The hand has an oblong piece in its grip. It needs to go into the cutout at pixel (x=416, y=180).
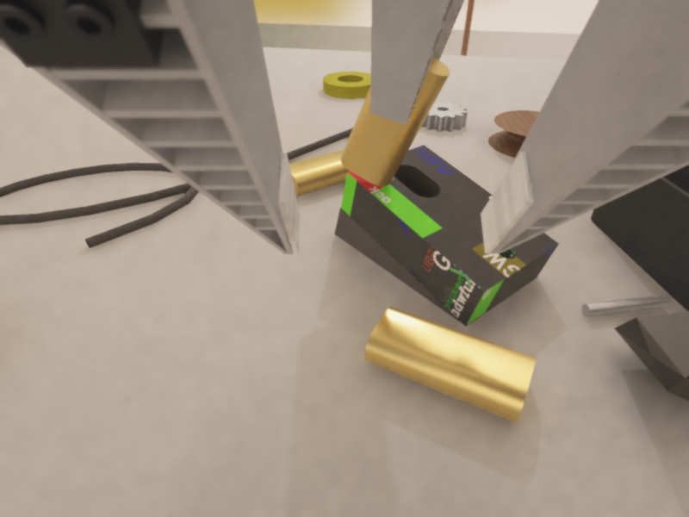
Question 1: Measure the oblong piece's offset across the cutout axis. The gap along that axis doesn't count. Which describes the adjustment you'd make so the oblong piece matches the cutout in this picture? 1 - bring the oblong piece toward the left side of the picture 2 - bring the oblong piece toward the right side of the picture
2
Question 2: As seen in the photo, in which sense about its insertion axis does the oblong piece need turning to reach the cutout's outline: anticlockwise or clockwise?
clockwise
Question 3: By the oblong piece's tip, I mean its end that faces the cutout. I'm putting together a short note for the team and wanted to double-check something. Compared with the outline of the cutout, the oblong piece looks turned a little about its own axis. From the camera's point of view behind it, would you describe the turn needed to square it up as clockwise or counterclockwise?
Clockwise
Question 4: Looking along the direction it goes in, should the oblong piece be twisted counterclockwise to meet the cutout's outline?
No.
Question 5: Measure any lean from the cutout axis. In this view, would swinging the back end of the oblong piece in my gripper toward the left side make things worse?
No
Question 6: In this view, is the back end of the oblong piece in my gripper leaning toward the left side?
No
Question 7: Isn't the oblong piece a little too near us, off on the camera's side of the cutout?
Yes
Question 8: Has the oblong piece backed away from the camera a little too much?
No
